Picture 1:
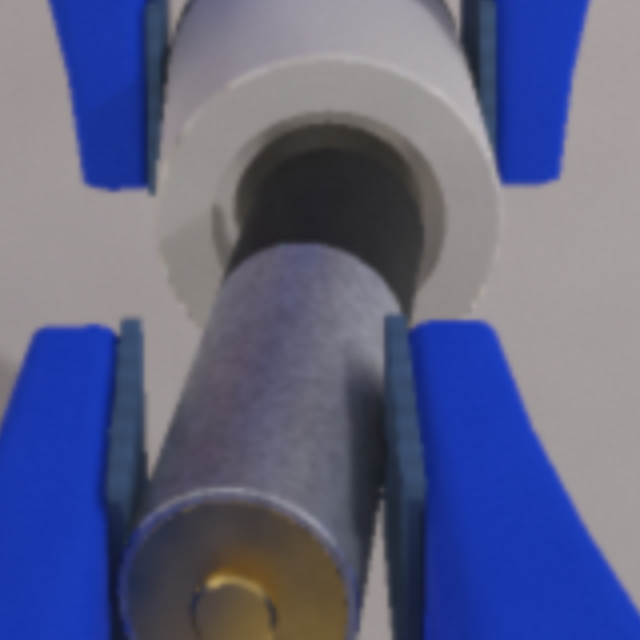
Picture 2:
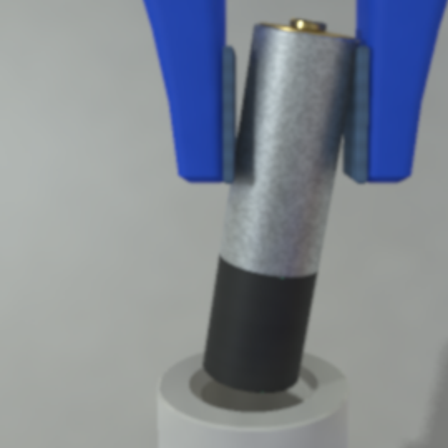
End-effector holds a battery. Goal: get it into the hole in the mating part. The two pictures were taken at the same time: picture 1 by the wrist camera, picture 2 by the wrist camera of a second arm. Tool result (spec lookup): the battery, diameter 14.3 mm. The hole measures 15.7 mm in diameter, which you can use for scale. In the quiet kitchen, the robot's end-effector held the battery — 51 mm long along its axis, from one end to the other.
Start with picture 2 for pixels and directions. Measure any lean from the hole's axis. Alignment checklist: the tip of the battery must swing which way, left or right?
right

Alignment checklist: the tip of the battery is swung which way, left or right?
left
